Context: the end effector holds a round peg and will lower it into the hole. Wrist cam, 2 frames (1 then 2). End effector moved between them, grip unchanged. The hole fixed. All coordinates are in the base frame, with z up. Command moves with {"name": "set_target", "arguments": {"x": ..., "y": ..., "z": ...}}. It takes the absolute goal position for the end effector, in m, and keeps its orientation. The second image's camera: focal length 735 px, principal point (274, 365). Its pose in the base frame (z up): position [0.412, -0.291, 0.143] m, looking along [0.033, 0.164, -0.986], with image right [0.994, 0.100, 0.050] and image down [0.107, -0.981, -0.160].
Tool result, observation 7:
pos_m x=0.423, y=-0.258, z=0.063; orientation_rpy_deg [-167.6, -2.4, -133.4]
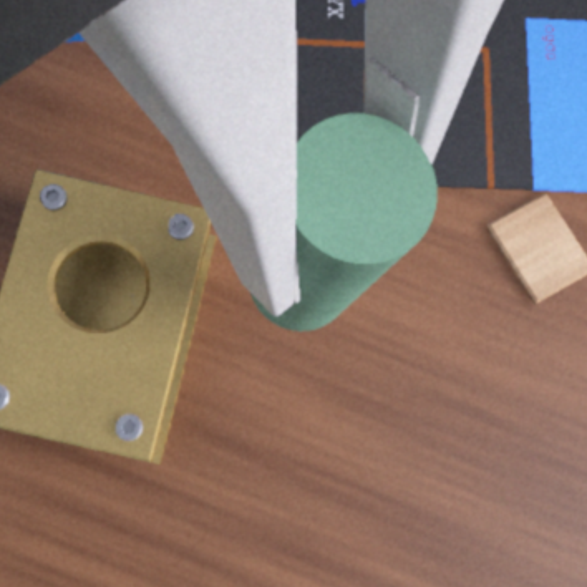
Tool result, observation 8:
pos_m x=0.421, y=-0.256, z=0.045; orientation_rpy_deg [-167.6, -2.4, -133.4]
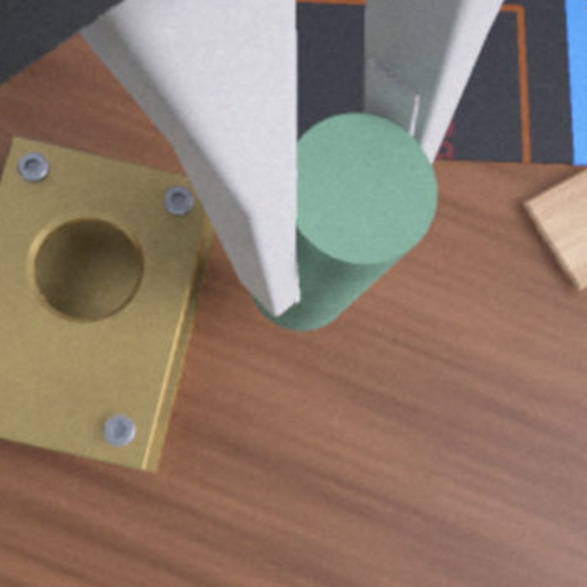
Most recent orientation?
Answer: [-167.6, -2.4, -133.4]
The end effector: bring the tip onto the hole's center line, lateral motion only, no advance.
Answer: {"name": "set_target", "arguments": {"x": 0.384, "y": -0.257, "z": 0.045}}
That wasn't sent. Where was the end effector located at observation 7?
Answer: x=0.423, y=-0.258, z=0.063
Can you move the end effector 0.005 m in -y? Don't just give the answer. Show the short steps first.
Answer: Now at x=0.421, y=-0.256, z=0.045
Move by x=0.000, y=-0.005, z=0.000
x: 0.421 + 0.000 = 0.421
y: -0.256 - 0.005 = -0.261
z: 0.045 + 0.000 = 0.045
=> {"name": "set_target", "arguments": {"x": 0.421, "y": -0.261, "z": 0.045}}
